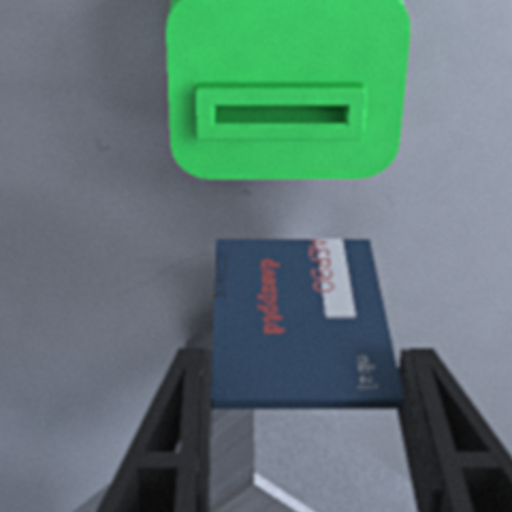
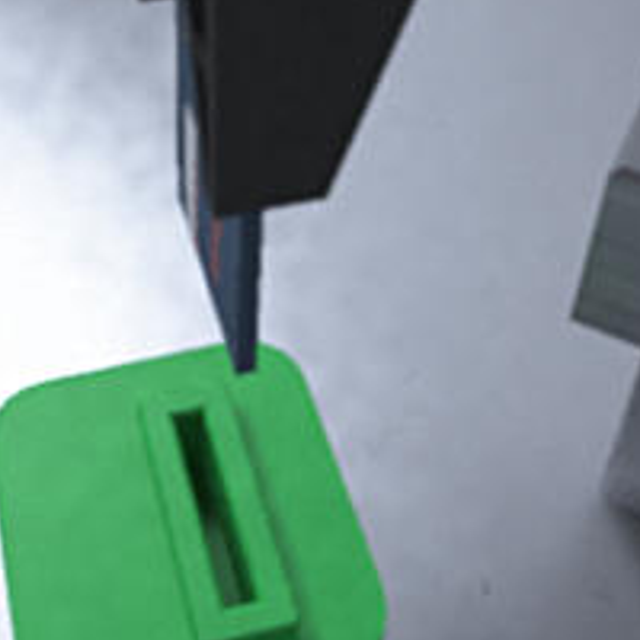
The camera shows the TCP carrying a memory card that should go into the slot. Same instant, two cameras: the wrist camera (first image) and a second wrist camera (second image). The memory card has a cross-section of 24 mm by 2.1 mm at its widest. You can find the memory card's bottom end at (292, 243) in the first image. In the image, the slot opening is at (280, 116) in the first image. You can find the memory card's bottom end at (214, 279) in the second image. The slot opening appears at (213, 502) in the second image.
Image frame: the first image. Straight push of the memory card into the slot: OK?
Yes. It's lined up and straight, so guide it straight in.
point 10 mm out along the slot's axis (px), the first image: (282, 142)
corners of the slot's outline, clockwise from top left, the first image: (214, 106), (346, 106), (345, 125), (214, 125)
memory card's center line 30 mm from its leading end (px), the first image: (306, 392)
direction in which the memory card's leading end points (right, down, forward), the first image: [0.00, -0.45, 0.89]
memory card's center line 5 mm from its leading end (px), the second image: (214, 246)
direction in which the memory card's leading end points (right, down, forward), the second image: [-0.01, 0.78, 0.63]
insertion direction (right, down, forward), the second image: [-0.01, 0.77, 0.63]
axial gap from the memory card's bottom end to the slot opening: 40 mm
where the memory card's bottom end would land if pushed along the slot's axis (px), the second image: (212, 501)
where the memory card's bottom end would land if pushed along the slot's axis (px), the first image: (280, 115)
